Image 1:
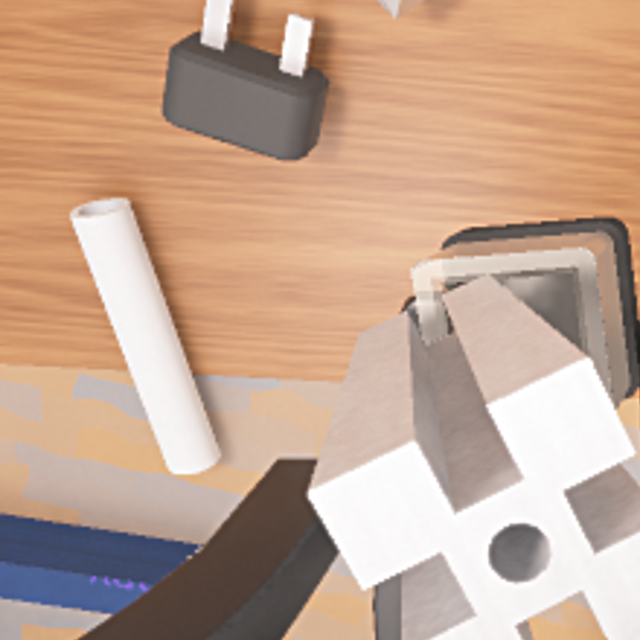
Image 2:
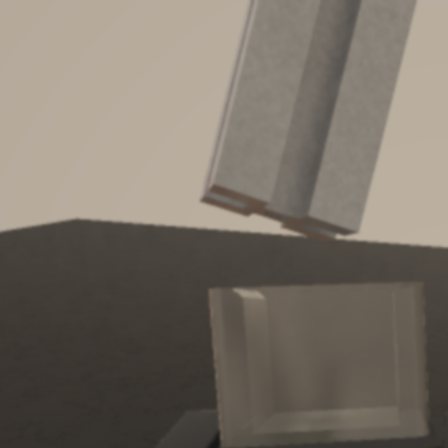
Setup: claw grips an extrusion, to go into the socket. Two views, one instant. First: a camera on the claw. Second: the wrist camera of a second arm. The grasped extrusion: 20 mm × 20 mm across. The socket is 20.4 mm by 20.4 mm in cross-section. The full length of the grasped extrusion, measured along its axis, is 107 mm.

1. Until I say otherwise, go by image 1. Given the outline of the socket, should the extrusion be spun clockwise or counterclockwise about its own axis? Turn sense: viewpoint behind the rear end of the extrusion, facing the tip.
Clockwise

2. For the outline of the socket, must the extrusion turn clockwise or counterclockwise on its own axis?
Clockwise

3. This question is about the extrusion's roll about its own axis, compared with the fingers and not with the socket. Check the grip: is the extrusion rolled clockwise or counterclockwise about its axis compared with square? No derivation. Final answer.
Counterclockwise

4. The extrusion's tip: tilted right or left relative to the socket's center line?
Left

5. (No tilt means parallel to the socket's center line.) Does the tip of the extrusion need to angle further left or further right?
Further right

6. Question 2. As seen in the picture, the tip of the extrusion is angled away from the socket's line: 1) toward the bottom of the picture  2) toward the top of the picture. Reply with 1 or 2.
1

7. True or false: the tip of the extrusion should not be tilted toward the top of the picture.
False

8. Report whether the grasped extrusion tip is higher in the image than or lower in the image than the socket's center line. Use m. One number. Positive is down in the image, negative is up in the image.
0.0007

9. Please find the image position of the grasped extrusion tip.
x=456, y=364

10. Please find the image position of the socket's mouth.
x=514, y=345

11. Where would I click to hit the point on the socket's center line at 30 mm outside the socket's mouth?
x=467, y=391

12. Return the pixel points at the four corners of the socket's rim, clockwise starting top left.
x=439, y=285, x=571, y=274, x=588, y=403, x=459, y=413

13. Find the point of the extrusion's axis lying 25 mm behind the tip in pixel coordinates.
x=464, y=387

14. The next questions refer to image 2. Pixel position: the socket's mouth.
x=324, y=287

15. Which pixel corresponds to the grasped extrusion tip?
x=275, y=216

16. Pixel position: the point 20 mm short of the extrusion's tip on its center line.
x=308, y=83

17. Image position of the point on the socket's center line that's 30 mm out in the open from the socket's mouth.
x=311, y=79

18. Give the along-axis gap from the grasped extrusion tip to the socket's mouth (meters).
0.0106

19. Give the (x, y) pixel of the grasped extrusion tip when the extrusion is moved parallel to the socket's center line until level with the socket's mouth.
x=280, y=289

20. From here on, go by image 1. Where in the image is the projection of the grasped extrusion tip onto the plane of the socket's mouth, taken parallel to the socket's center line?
x=473, y=349
